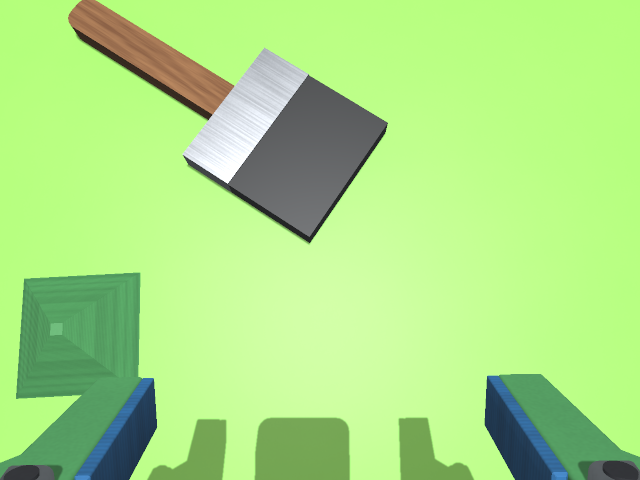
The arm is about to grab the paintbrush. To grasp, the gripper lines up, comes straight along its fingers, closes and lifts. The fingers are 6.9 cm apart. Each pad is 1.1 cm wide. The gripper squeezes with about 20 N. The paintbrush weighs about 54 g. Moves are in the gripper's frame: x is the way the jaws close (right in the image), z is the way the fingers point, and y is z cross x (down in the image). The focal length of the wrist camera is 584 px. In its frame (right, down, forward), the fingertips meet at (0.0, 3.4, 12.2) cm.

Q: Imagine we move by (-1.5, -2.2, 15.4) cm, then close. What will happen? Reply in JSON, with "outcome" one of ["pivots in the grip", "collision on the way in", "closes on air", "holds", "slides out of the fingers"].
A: {"outcome": "slides out of the fingers"}
